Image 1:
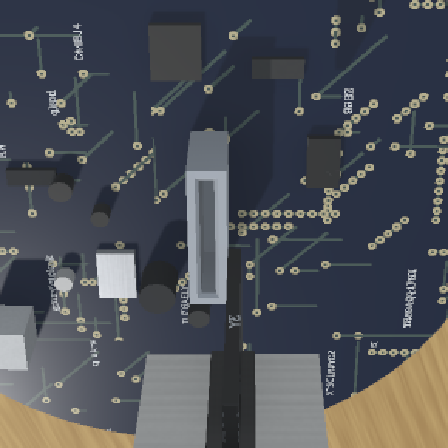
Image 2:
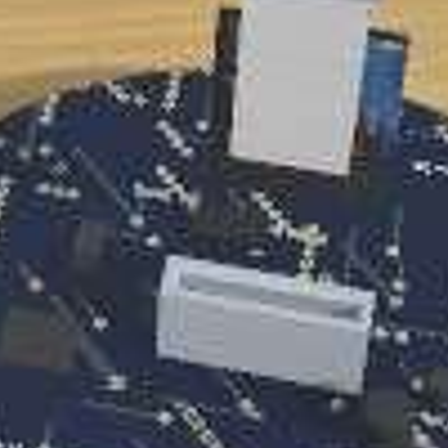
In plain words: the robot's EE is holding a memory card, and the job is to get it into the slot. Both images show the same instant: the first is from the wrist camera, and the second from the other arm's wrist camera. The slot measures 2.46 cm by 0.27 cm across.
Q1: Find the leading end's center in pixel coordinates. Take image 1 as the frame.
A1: [235, 307]
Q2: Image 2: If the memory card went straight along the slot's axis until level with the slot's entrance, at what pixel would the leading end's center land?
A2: [286, 265]
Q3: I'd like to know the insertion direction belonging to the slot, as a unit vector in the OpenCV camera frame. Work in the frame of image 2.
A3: [0.00, 0.75, 0.66]
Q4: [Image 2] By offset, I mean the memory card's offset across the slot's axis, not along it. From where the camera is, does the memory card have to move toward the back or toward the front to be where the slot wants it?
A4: front
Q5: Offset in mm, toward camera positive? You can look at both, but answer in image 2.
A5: -5 mm
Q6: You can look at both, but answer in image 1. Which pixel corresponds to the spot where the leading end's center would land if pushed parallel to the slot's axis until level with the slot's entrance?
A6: [236, 248]
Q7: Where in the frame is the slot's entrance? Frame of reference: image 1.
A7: [207, 240]
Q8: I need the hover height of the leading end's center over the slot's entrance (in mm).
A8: 15
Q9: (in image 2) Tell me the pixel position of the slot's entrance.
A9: [267, 293]
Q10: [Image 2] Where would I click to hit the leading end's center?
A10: [294, 193]
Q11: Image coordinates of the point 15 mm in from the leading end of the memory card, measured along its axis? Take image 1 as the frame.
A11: [234, 376]
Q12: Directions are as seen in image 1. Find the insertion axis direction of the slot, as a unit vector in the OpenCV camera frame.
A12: [0.00, -0.40, 0.92]
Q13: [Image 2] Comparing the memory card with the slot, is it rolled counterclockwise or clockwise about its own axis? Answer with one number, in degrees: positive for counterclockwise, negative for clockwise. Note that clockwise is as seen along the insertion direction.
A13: +1
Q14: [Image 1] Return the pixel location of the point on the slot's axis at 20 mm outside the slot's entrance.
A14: [201, 317]
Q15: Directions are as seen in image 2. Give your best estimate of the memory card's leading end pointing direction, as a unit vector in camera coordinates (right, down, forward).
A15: [0.00, 0.75, 0.66]
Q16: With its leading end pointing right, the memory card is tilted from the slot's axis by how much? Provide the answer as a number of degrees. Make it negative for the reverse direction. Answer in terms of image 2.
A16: 0
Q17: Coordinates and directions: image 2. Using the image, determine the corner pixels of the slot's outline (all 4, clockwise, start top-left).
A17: [181, 269], [358, 301], [355, 317], [177, 284]
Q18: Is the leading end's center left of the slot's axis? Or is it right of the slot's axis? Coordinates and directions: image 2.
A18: Right
